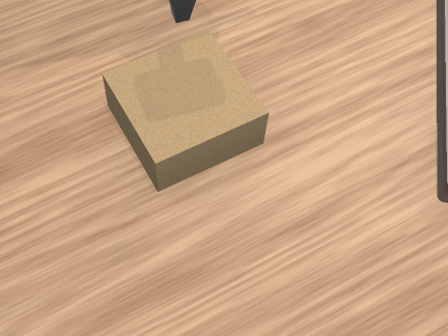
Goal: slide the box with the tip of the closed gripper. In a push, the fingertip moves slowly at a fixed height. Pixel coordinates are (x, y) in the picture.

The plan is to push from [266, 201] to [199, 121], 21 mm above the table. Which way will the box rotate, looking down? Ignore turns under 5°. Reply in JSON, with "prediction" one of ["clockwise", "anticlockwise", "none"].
{"prediction": "none"}
